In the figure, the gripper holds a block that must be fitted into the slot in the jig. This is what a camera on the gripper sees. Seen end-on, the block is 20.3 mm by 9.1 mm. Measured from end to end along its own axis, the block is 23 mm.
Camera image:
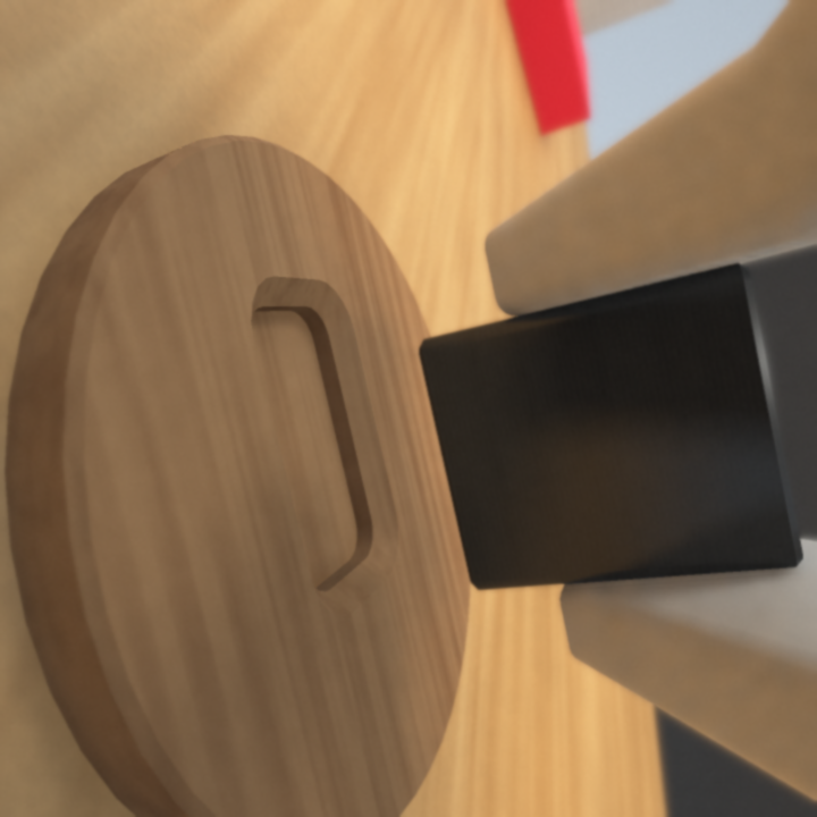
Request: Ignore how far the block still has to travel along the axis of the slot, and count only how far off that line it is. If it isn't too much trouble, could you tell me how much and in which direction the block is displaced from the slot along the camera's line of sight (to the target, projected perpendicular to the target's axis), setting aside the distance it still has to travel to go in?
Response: 2.3 mm away from the camera
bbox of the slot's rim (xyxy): [260, 300, 394, 603]
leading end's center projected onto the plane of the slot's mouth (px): (354, 473)
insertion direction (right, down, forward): [-0.91, 0.18, 0.38]
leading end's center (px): (459, 457)
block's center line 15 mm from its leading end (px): (648, 427)
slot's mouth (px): (335, 438)
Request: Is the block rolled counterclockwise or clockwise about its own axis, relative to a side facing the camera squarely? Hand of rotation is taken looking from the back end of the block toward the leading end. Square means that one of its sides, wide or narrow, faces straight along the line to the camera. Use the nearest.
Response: counterclockwise
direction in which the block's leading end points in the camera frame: [-0.91, 0.18, 0.38]
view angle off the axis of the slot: 61°
